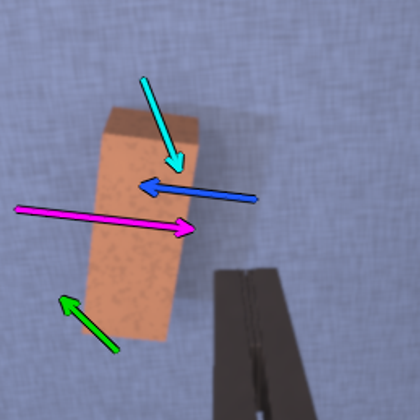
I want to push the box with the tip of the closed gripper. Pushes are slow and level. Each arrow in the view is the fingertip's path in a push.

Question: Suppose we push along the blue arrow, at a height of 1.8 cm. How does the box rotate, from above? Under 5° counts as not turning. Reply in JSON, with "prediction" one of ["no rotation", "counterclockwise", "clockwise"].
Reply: {"prediction": "counterclockwise"}
